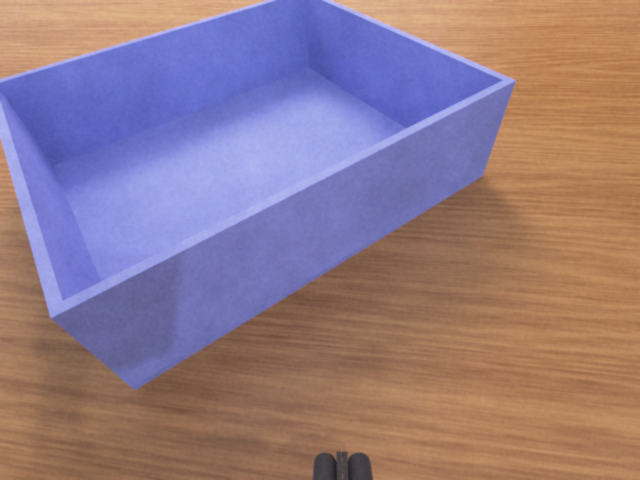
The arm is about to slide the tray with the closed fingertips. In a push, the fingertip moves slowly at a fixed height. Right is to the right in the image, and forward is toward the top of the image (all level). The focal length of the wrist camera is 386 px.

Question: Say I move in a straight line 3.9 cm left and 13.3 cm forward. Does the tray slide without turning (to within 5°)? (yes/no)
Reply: yes

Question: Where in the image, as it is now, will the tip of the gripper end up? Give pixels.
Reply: (261, 184)

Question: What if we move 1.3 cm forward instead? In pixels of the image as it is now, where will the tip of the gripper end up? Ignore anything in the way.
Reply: (340, 420)

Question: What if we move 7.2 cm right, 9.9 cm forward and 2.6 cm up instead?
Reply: (503, 183)

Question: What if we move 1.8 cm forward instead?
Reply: (340, 407)

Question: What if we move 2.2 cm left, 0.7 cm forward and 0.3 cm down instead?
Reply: (273, 446)

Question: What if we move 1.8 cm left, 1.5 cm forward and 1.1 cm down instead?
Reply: (291, 426)

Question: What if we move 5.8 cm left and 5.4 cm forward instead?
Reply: (195, 316)
